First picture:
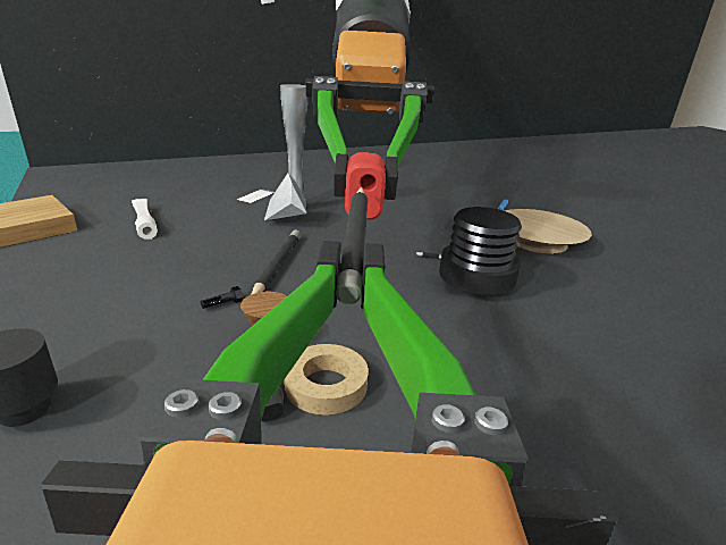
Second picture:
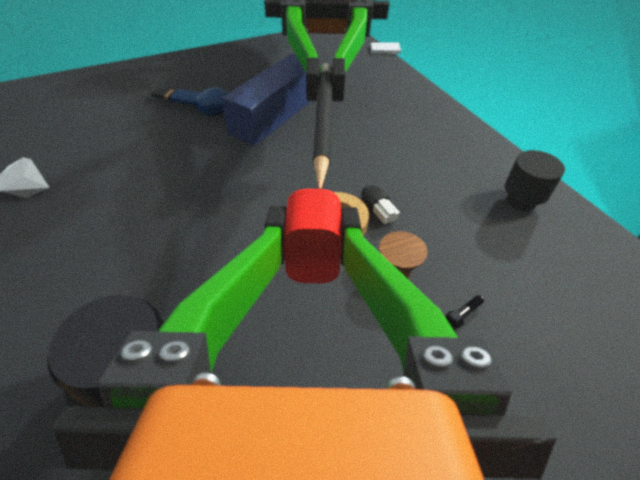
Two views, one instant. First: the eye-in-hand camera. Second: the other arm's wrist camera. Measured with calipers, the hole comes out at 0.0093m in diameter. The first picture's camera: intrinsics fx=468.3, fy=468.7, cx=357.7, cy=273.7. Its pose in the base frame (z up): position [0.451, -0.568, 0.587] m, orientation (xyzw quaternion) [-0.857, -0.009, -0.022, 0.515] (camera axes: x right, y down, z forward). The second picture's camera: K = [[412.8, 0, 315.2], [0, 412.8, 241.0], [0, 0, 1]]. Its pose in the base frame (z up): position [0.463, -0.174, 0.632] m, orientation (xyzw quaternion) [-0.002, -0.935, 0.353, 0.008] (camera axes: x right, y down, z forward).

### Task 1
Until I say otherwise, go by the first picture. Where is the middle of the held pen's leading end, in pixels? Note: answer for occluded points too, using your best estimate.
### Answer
(361,188)

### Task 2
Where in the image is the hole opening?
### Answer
(368,182)

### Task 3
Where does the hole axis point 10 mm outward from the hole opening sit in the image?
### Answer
(368,188)

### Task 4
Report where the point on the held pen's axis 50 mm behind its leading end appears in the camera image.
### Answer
(357,222)

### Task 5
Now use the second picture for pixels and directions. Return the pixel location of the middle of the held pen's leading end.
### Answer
(319,188)

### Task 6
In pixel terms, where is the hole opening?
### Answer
(310,204)

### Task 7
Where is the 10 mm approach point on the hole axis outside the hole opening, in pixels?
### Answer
(311,189)

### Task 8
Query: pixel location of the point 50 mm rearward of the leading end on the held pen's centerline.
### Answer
(323,126)

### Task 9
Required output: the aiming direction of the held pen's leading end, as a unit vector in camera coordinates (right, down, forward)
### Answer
[-0.04, 0.74, -0.67]

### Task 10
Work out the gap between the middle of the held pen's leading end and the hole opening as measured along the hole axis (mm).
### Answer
10.8 mm

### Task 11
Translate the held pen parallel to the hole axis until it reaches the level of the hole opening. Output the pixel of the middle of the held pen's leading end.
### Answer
(319,204)

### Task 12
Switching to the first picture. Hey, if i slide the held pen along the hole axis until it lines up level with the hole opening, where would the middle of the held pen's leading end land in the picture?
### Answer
(361,182)

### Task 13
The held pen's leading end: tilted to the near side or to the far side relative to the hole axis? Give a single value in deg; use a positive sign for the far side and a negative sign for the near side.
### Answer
+1

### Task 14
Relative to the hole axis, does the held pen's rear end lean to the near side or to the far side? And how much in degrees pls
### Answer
Near side, 1°

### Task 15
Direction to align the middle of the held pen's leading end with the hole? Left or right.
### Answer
Right

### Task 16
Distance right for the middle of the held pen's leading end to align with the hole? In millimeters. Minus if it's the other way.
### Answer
+4.0

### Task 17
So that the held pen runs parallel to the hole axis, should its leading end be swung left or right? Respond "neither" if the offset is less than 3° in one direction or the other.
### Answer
neither

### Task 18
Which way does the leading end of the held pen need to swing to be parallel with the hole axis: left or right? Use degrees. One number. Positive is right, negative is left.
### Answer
-1
